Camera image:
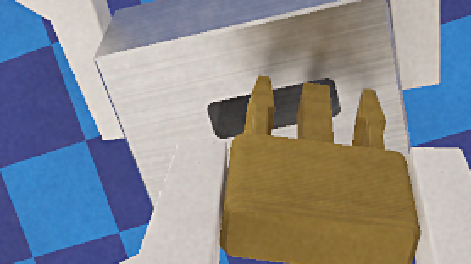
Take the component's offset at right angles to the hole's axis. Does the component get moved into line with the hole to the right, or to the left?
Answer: left
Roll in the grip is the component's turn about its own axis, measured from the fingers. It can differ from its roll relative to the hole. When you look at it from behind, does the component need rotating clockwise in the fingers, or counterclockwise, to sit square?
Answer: counterclockwise
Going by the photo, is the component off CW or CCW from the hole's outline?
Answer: It's off 21° CW.
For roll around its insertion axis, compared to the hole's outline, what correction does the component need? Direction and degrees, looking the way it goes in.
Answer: Counterclockwise 21°
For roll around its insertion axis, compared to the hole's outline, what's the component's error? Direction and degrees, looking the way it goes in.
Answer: Clockwise 21°
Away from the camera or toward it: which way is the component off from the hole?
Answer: toward
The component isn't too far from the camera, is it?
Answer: No, it isn't.
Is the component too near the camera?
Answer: Yes
